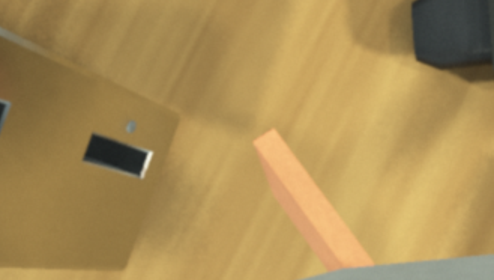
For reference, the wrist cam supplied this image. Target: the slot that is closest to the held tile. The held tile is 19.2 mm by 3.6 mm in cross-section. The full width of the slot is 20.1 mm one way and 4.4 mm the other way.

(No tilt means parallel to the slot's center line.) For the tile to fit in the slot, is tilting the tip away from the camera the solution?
No
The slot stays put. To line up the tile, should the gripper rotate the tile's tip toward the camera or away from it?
Rotate the tip 11° toward the camera.
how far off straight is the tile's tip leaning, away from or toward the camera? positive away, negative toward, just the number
+11°
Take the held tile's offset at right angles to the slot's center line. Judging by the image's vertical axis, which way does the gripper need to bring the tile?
Down
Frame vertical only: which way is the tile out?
Toward the top
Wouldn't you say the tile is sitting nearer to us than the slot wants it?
Yes
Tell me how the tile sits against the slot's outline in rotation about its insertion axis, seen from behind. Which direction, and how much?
Clockwise, 19 degrees
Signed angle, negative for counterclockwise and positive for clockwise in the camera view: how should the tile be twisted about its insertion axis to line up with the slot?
-19°
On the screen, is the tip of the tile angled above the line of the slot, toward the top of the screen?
Yes
